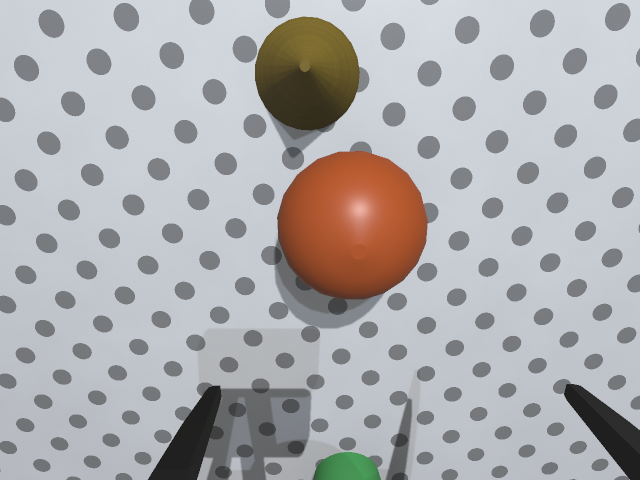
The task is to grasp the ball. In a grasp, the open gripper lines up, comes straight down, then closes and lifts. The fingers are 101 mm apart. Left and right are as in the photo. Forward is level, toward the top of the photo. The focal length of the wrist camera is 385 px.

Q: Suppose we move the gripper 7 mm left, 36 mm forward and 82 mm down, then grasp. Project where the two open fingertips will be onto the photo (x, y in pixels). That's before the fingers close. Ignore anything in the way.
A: (240, 204) and (458, 204)

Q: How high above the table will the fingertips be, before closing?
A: 30 mm

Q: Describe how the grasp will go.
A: It's held firmly, and lifts cleanly.

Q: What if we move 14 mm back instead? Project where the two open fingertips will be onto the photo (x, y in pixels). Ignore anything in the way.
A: (224, 428) and (555, 426)
